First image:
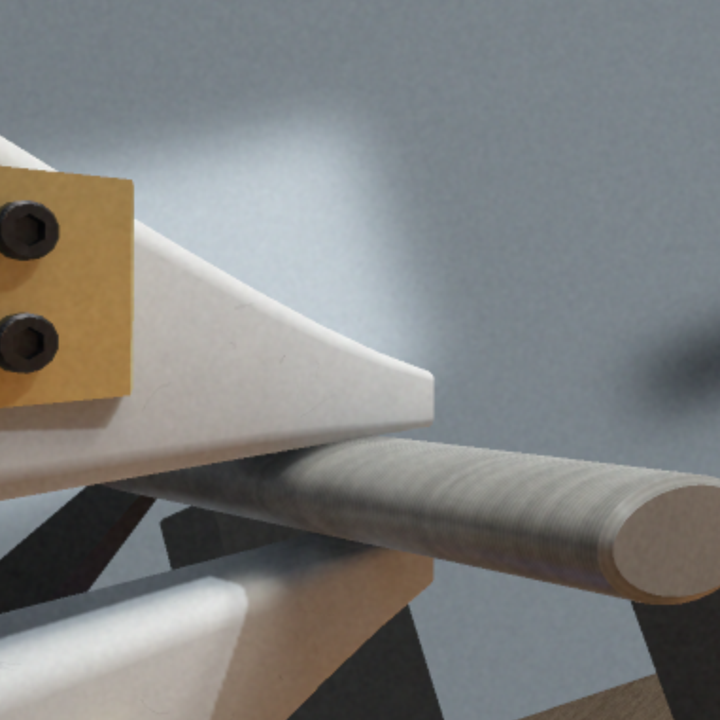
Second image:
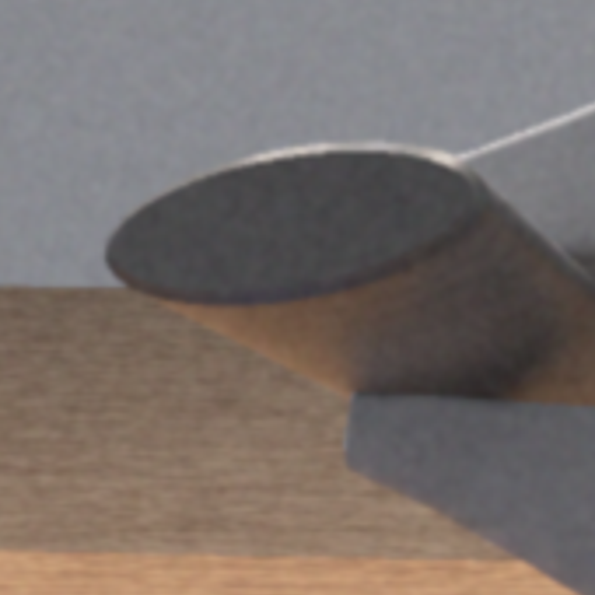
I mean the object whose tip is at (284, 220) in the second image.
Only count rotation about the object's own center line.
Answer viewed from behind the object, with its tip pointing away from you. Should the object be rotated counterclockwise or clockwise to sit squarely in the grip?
Counterclockwise
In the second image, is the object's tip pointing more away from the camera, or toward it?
Toward
